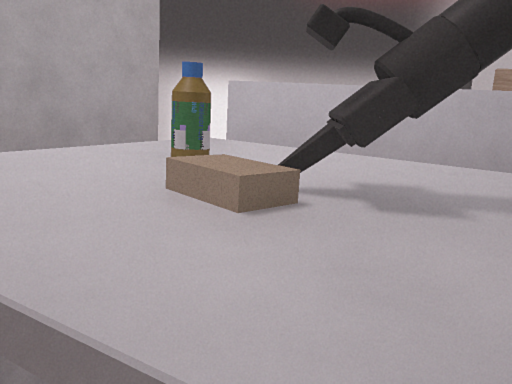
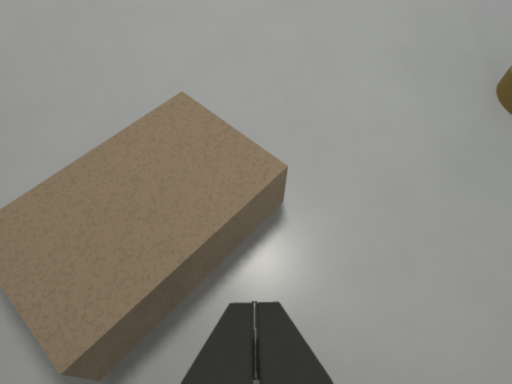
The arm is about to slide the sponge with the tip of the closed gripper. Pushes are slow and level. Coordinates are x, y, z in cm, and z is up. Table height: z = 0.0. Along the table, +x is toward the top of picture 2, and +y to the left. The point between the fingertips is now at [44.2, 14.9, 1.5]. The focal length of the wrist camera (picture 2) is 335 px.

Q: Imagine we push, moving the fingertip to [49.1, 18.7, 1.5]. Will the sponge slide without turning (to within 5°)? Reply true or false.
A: false

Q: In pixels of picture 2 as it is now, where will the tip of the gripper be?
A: [168, 204]

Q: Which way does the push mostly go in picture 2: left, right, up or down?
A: up

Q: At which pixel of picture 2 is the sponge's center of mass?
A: [146, 215]
